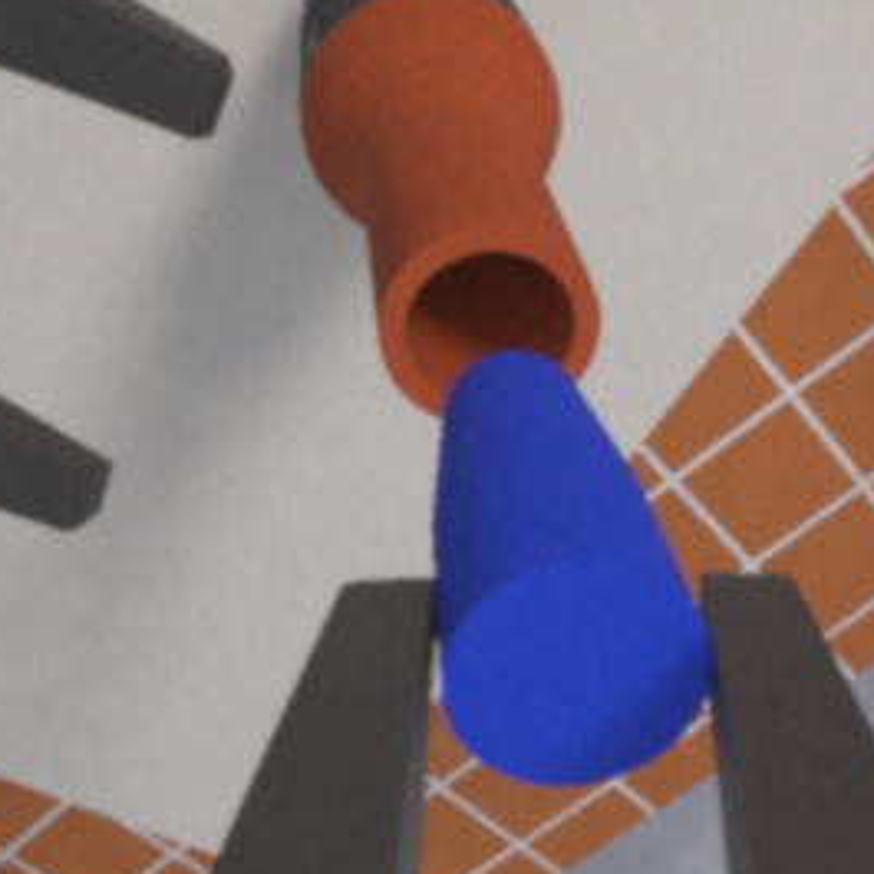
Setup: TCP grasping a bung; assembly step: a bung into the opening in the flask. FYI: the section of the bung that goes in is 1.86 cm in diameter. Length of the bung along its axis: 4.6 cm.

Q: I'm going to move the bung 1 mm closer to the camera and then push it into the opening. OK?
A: No. Swing the bung's tail end 6° farther from the camera, pivoting on its tip. Then make that move, and push it straight in.
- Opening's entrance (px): (490, 330)
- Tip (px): (512, 417)
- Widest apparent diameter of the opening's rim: 173 px
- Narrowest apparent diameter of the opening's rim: 152 px
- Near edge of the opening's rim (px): (469, 254)
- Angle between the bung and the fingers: 9°
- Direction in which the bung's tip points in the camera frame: [-0.12, -0.55, 0.83]
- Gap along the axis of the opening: 18 mm
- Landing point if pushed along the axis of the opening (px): (490, 336)
